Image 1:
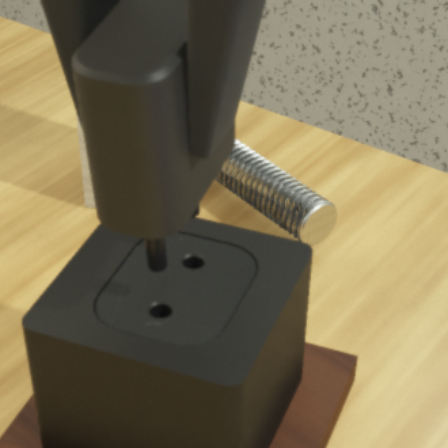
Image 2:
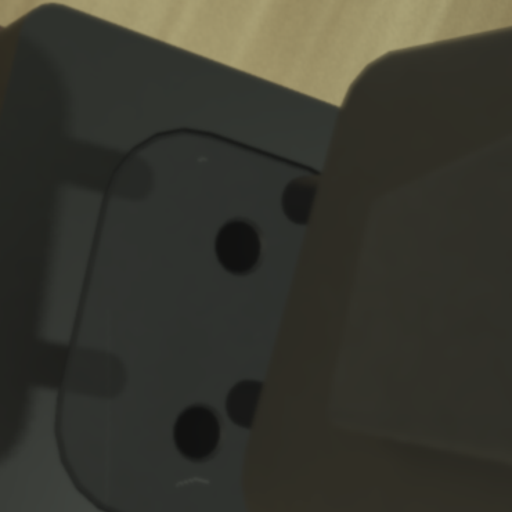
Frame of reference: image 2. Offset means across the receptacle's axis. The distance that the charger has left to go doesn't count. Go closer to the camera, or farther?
Farther.

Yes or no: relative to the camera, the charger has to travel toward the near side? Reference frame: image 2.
No

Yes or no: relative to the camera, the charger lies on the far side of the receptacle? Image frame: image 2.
No

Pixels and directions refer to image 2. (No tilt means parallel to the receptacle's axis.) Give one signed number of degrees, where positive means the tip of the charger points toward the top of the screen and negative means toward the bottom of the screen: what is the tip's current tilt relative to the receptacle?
5.4

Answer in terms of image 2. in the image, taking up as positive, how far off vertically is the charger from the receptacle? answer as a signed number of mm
+3.3 mm

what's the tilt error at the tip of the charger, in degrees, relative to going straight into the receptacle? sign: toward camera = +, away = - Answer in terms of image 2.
-2.2°

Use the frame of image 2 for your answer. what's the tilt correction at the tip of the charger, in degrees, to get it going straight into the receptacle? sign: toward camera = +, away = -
+2.2°

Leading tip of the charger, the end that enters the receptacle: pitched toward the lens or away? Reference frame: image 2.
Away
